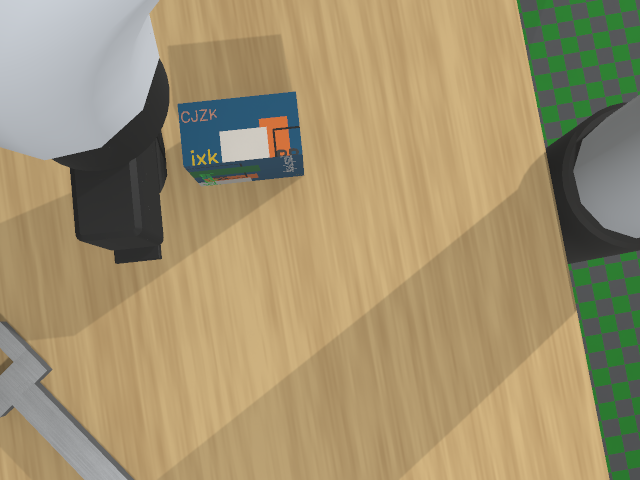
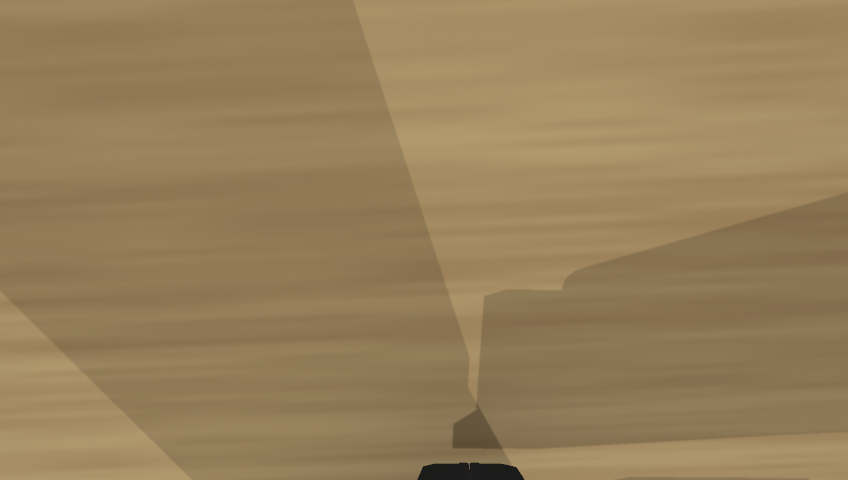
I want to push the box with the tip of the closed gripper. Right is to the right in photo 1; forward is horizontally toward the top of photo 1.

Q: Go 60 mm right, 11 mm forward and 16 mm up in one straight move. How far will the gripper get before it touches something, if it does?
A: About 13 mm
